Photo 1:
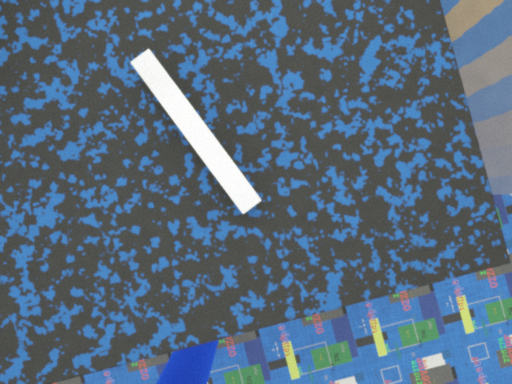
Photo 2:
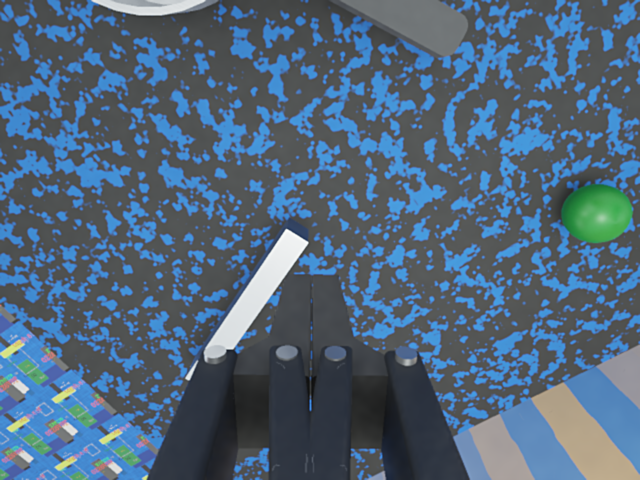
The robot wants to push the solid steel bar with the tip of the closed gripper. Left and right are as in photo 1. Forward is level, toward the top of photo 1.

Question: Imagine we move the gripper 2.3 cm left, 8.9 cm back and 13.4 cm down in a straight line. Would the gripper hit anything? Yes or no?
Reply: No
